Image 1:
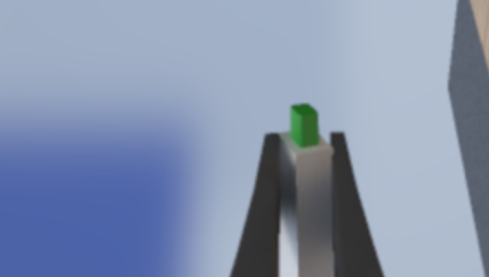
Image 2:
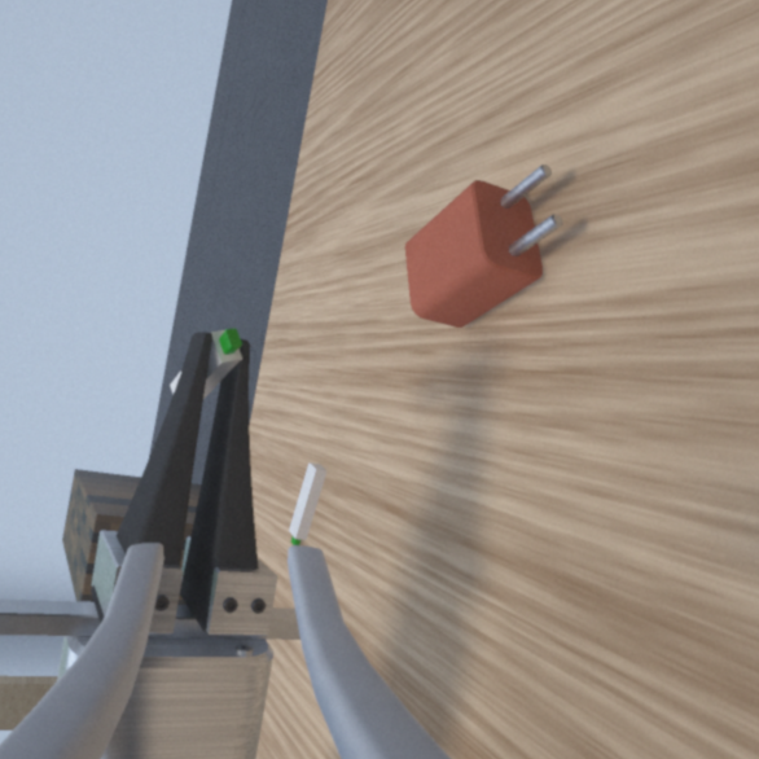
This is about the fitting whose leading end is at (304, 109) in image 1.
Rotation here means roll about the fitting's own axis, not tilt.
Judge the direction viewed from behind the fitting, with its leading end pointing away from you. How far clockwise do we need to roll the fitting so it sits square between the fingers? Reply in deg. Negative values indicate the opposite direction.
-21
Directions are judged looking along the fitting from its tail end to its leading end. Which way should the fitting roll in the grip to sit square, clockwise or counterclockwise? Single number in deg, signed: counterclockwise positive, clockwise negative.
21
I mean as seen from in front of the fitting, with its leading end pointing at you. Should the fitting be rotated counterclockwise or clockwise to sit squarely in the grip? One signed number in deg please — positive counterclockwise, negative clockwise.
-21
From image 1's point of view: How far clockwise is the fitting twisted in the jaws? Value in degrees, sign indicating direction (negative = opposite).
-21
